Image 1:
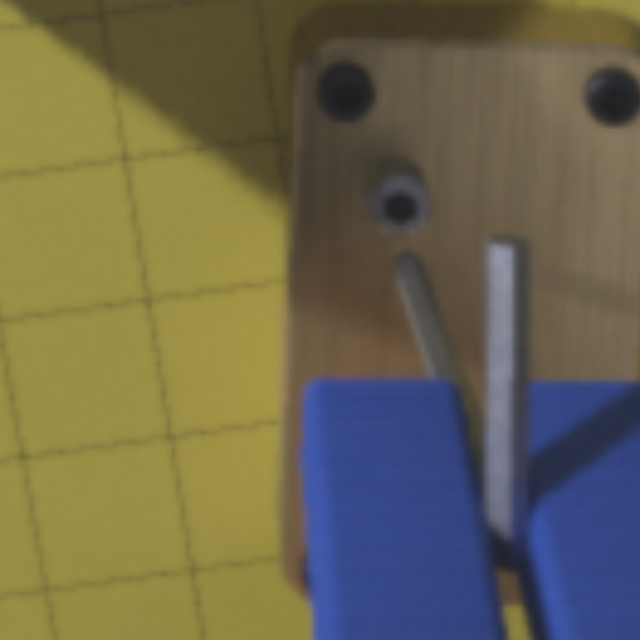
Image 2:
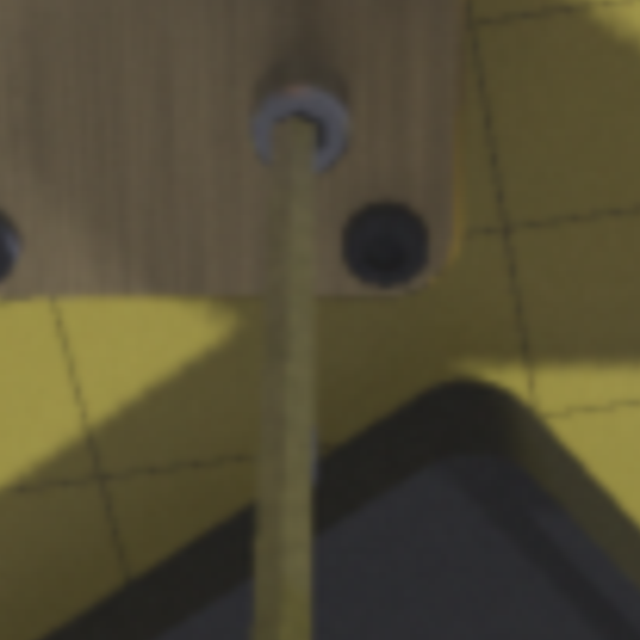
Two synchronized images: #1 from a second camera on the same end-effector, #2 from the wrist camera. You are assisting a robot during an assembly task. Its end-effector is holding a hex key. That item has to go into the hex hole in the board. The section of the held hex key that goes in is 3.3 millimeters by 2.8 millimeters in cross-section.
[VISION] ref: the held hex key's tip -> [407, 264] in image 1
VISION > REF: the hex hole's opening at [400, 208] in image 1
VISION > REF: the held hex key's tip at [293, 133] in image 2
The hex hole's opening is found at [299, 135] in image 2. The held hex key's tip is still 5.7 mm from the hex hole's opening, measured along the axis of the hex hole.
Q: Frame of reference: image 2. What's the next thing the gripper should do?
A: Tilt the hex key's tail end 12° nearer to the camera, pivoting on its tip. Move the hex key 0.003 m further from the camera. Then guide it straight in.
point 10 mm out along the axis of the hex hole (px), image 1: [411, 257]
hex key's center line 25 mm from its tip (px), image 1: [440, 355]
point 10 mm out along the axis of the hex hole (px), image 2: [295, 209]
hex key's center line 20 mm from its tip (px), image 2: [288, 360]
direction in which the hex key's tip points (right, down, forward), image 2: [-0.01, -0.58, 0.81]
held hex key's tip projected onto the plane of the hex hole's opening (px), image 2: [295, 93]
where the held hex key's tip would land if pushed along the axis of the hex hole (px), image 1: [401, 235]
